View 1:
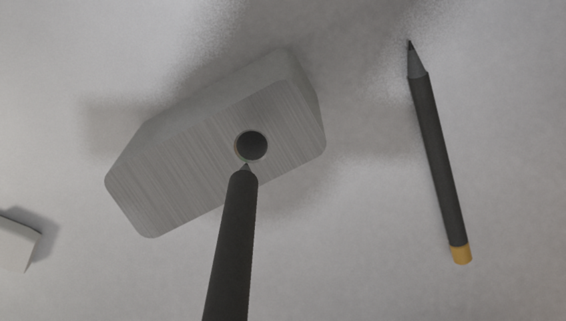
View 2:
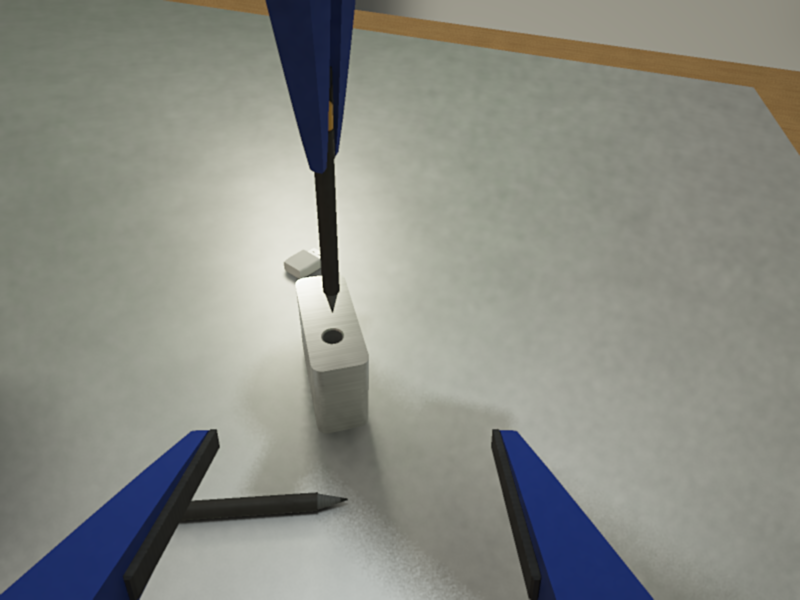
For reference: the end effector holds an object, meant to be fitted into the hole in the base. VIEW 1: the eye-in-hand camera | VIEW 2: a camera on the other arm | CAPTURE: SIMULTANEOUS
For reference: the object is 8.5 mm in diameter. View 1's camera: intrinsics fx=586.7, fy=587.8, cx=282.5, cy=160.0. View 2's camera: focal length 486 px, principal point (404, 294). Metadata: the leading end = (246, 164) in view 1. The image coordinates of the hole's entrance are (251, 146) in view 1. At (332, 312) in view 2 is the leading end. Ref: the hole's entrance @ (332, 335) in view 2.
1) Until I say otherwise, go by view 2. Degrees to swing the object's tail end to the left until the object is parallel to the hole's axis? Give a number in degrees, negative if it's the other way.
0
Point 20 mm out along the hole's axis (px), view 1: (248, 169)
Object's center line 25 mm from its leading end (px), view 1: (241, 199)
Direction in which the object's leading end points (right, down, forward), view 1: [-0.01, -0.37, 0.93]
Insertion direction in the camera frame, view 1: [0.00, -0.37, 0.93]
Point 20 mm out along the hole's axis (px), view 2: (331, 307)
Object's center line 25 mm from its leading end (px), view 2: (330, 273)
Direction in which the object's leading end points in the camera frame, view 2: [-0.05, 0.76, 0.65]
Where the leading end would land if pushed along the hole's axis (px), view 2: (333, 334)
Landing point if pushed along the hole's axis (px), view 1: (249, 145)
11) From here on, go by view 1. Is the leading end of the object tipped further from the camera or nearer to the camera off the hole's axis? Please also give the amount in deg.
0°
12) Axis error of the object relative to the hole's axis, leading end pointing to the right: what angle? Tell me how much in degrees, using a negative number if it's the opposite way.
0
